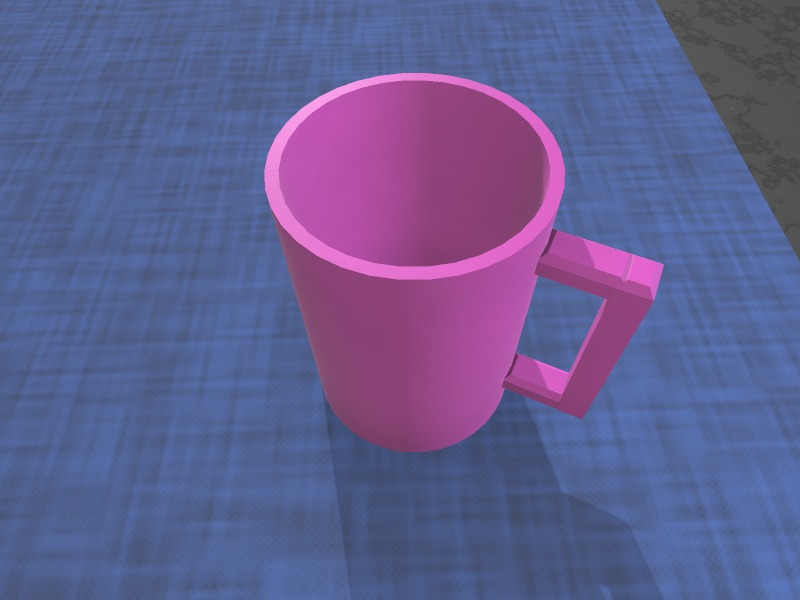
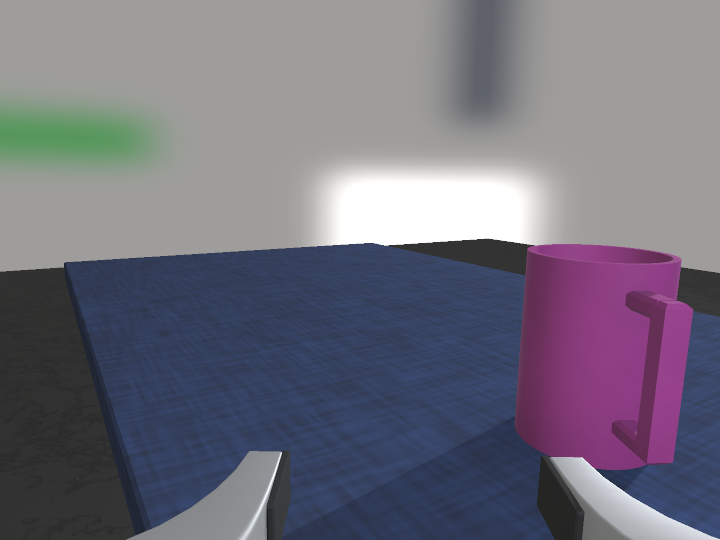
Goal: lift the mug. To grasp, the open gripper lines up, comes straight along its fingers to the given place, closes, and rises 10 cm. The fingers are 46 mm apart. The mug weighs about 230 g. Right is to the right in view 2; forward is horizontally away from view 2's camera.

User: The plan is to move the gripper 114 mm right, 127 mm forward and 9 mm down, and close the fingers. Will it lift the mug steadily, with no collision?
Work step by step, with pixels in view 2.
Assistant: Open fingertips: [595, 330] and [702, 332]
Their height above the table: 77 mm
Way in: clear.
The fingers overlap it by 8 mm from their tips.
Width at the pads: 11 mm
Once gripped, the pads press on it head-on.
Weight: about 230 g
Center of mass: [596, 361]
The pads can hold that.
Answer: Yes
